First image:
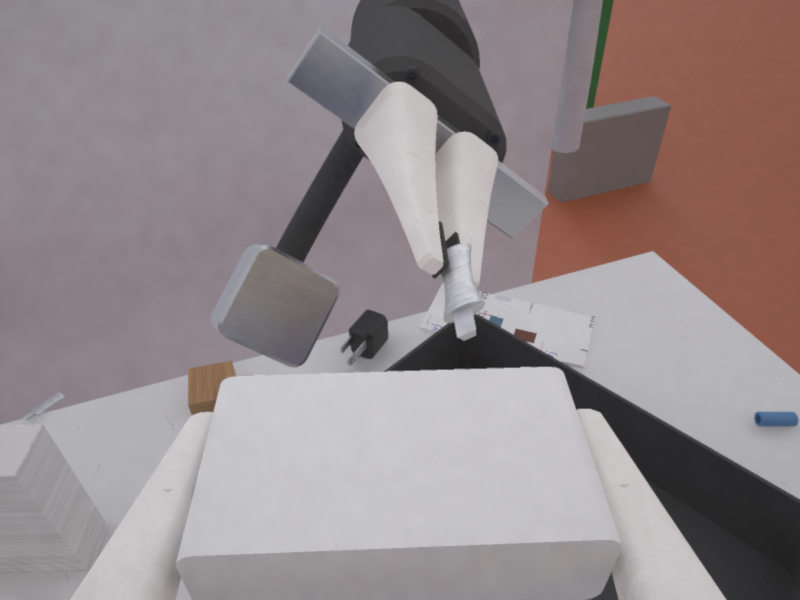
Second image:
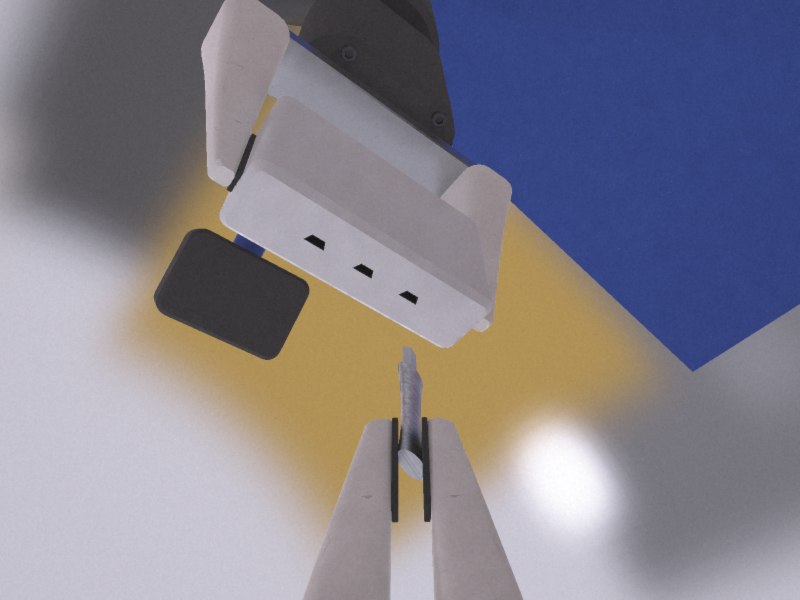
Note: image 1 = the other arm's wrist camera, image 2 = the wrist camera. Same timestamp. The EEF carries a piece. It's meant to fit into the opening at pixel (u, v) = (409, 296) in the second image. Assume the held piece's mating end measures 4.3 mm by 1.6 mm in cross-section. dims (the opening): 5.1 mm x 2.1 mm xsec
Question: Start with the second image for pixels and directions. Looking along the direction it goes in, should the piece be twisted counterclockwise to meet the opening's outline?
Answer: Yes.
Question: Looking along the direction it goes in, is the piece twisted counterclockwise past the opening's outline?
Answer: No.
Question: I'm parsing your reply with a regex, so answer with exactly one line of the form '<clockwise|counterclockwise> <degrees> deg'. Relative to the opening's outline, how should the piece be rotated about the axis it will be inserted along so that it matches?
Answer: counterclockwise 30 deg
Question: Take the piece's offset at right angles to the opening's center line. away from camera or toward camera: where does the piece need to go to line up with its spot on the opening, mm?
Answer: toward camera, 4.8 mm
